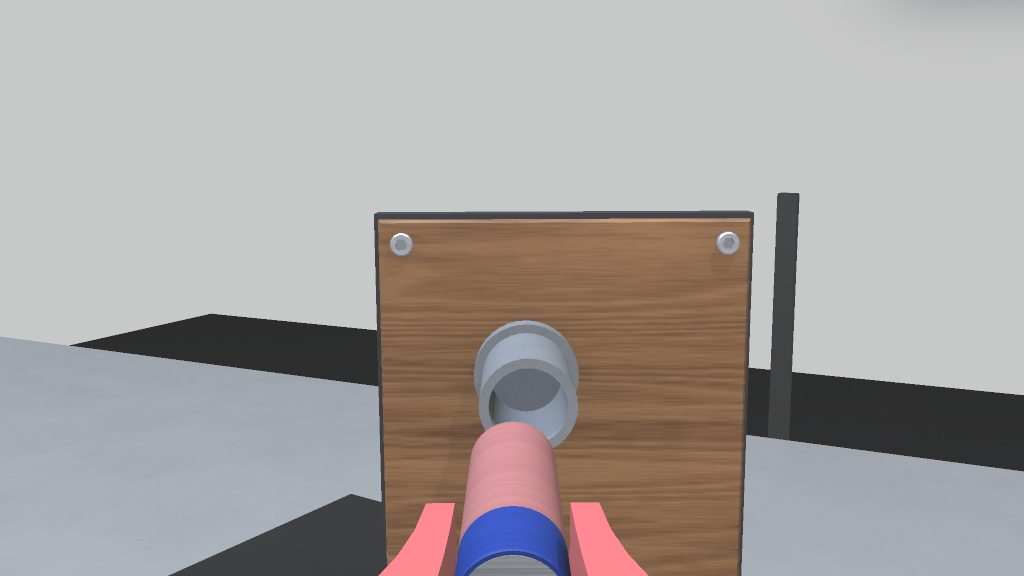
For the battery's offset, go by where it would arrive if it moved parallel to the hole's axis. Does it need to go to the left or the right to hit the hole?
right

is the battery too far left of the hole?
yes
